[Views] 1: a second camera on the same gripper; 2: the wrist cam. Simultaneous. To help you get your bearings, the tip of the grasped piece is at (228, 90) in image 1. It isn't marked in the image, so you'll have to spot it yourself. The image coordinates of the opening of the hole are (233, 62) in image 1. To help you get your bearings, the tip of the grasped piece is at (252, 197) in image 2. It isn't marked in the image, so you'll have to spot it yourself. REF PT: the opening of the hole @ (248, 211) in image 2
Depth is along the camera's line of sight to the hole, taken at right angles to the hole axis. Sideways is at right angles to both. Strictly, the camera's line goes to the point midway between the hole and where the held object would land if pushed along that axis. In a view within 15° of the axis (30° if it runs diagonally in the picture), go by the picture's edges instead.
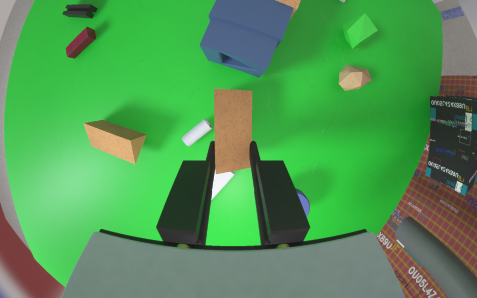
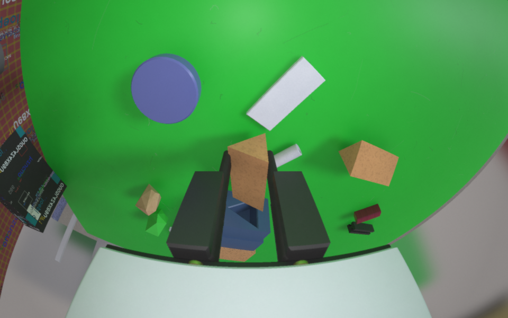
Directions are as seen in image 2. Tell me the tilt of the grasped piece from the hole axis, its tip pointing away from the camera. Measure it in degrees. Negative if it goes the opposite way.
10

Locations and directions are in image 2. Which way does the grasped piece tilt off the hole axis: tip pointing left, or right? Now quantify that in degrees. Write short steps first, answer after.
Tip at (252, 197)
50 mm back along its center line: (253, 155)
If it were straight, that would be at (277, 157)
The difference has a component of 21.0 px left
At about 1.43 px/mm, that's 21.0 / 1.43 = 14.7 mm
Its tail end leans asin(14.7 / 50) = 17° that way, so its tip points right
Final answer: right, 17°

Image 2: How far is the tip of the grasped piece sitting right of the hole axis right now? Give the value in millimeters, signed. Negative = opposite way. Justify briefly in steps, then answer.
Tip at (252, 197), hole at (248, 211)
Gap along the axis ≈ 20.6 mm
Pushed straight in, it lands at (244, 208)
Its miss has a component of 4.1 px left
Scale that way ≈ 1.04 px/mm
Offset = 4.1 / 1.04 = 3.9 mm
Final answer: -3.9

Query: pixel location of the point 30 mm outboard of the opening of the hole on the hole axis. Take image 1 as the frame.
(219, 101)

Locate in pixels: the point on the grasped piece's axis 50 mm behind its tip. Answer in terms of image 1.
(228, 157)

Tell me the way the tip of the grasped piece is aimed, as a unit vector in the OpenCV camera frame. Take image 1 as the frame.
[0.00, -0.97, -0.23]

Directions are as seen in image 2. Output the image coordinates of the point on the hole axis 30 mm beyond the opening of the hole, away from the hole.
(260, 193)

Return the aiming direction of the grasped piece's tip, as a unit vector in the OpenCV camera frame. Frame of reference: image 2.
[0.00, 0.72, 0.70]

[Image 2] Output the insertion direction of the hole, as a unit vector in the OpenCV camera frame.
[-0.34, 0.68, 0.65]

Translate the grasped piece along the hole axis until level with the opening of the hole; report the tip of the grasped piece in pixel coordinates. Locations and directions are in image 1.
(237, 65)
